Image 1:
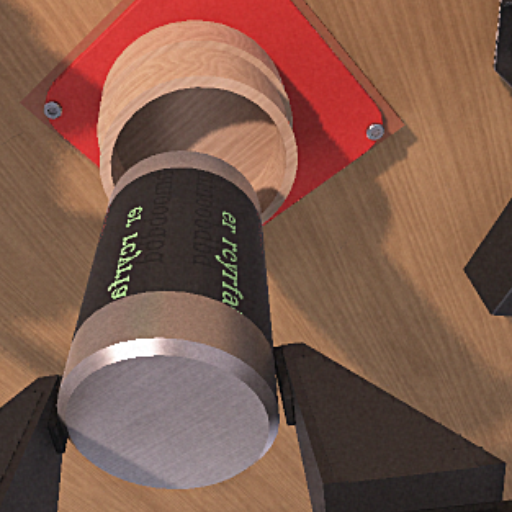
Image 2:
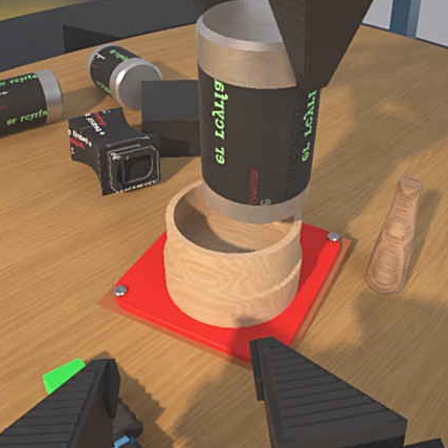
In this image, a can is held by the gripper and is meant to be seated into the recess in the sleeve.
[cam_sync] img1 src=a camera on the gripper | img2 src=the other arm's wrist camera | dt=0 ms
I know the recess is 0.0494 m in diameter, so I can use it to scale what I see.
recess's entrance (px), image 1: (198, 168)
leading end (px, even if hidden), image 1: (184, 214)
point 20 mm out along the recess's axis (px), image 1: (202, 209)
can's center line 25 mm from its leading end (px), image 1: (179, 271)
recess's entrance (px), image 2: (233, 213)
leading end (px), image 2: (255, 191)
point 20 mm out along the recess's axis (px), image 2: (234, 171)
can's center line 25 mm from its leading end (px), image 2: (257, 138)
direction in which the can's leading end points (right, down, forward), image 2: [0.05, 0.70, 0.71]
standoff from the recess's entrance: 12.2 mm
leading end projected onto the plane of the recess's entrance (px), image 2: (254, 215)
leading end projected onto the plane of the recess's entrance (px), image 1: (182, 190)

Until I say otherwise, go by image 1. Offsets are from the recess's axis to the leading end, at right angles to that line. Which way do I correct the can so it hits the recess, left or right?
right

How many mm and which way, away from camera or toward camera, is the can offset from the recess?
6.7 mm away from the camera.

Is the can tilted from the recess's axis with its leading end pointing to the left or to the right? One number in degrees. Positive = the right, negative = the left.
5

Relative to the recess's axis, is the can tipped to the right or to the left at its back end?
left

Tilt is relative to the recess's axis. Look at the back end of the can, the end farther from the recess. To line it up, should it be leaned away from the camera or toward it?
Away
